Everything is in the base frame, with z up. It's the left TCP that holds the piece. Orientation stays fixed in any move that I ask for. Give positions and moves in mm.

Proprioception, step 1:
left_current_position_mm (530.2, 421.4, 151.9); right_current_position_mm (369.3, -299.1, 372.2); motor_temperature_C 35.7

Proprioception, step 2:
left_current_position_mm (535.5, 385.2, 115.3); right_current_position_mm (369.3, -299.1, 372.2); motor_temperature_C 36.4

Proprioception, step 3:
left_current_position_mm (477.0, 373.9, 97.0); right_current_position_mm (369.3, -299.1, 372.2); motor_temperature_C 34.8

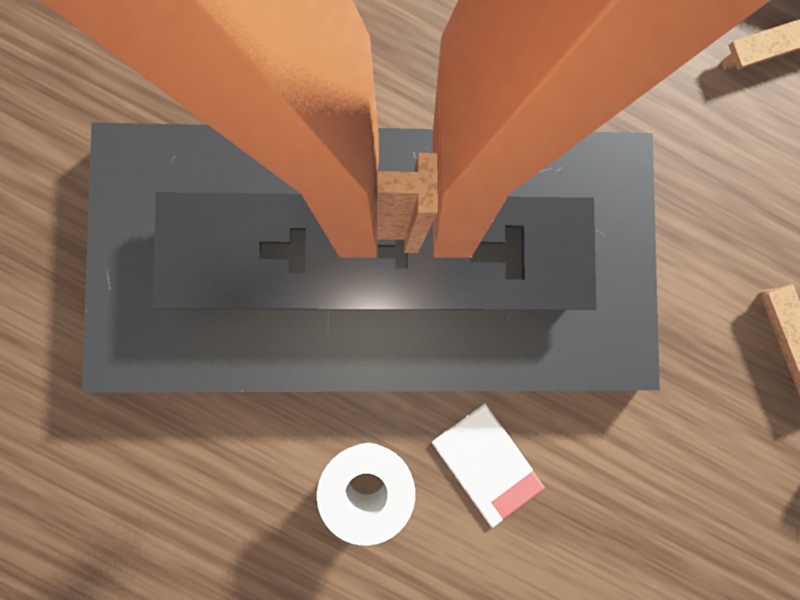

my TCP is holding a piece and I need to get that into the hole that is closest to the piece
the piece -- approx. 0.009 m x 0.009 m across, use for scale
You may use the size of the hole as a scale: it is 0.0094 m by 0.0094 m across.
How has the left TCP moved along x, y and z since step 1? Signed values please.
(-53.2, -47.5, -54.9)

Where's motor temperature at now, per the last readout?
34.8 C
